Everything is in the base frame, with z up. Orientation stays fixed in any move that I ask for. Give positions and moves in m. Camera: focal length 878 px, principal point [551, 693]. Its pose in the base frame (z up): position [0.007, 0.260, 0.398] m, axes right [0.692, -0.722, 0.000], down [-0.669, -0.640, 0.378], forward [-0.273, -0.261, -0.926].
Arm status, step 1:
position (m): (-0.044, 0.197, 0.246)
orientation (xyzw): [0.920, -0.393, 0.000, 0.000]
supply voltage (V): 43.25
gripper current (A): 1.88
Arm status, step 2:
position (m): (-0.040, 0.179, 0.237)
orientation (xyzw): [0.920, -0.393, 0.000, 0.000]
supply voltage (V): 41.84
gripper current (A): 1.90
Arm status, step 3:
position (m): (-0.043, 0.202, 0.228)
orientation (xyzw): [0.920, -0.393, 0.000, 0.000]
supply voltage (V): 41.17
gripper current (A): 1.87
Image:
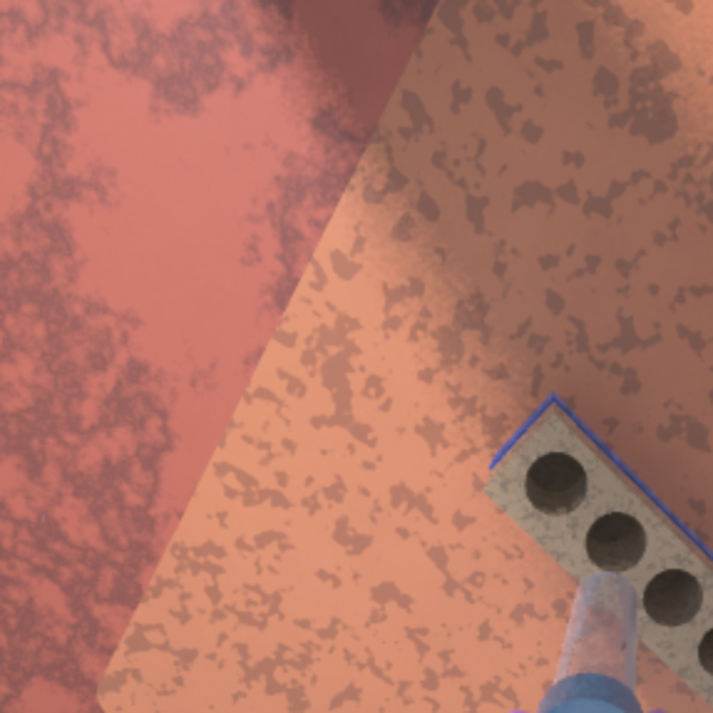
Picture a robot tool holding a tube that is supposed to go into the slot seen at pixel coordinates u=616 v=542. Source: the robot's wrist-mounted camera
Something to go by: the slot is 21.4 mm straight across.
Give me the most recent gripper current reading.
1.87 A
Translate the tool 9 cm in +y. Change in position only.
(0.000, 0.090, 0.000)
